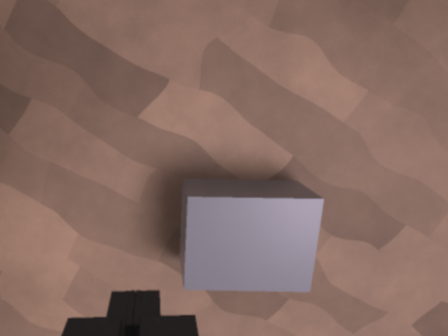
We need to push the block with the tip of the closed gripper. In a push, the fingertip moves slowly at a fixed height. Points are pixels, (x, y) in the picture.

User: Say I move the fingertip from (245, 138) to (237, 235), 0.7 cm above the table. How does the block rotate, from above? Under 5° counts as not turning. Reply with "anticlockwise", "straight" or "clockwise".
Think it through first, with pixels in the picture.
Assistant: In the picture, it goes mostly down.
The center of mass is at (243, 232). Projected to the push's height, it's at (238, 224).
The push's line passes through the center of mass.
Pushing down, through the center of mass, slides it with almost no turn.
Answer: straight
